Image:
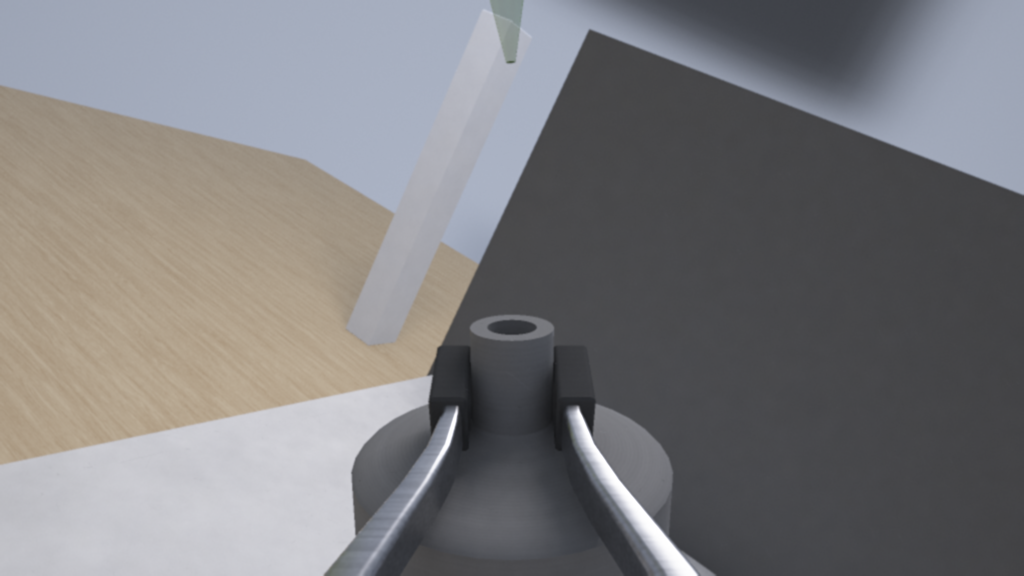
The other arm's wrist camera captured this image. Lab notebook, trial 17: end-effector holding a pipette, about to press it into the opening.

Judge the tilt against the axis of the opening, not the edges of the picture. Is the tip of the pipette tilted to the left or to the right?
The tip is tilted to the right.
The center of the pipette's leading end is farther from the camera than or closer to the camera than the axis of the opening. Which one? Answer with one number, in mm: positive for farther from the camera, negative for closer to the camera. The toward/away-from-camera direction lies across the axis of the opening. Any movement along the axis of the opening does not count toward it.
1.9
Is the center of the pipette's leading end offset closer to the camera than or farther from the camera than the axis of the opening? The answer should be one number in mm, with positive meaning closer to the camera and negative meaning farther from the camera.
-1.9
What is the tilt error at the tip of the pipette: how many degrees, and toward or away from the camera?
18.2° away from the camera
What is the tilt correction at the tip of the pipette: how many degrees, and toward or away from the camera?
18.2° toward the camera
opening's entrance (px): (511, 327)
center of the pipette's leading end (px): (510, 62)
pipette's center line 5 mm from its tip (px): (508, 32)
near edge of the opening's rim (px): (512, 335)
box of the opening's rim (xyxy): [487, 319, 536, 334]
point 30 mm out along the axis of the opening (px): (511, 166)
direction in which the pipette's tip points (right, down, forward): [0.06, 0.84, 0.54]
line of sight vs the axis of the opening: 72.2°
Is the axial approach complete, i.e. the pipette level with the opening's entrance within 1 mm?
no
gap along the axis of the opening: 47.8 mm
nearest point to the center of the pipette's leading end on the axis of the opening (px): (511, 61)
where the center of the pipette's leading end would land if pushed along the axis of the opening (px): (510, 323)
